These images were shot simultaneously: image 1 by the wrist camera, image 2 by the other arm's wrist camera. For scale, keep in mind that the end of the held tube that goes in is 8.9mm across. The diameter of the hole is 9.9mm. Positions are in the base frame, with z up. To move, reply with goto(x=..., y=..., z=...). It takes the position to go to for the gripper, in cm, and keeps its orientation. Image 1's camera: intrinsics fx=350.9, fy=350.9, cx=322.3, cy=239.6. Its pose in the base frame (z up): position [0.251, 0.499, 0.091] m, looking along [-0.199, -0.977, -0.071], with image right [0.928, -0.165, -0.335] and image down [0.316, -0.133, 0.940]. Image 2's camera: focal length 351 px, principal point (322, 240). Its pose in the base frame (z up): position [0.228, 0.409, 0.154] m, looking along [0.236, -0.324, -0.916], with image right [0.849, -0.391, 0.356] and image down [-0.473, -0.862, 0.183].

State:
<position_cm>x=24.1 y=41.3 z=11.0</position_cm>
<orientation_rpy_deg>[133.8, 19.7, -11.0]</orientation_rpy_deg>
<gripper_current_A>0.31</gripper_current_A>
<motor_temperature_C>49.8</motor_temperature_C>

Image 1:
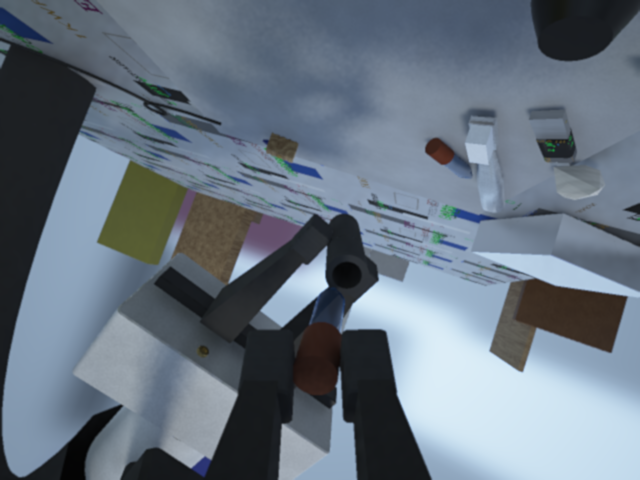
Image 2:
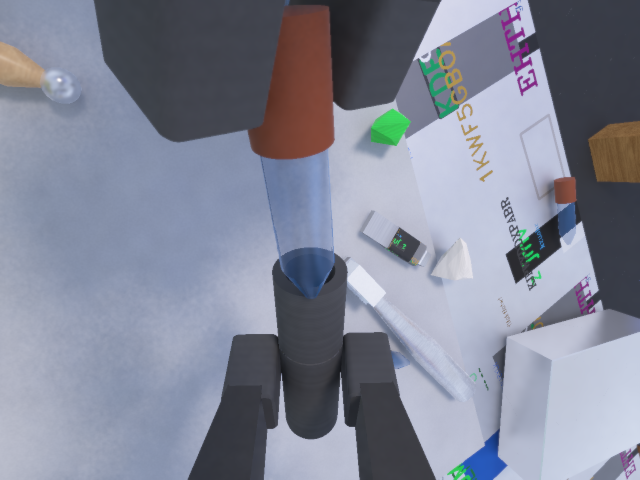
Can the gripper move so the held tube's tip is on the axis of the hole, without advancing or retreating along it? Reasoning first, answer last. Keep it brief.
Now at x=24.1 y=41.3 z=11.0
Move by x=0.3 y=0.2 z=-0.6
x: 24.1 + 0.3 = 24.4
y: 41.3 + 0.2 = 41.5
z: 11.0 - 0.6 = 10.4
Answer: goto(x=24.4, y=41.5, z=10.4)
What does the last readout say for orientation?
[133.8, 19.7, -11.0]
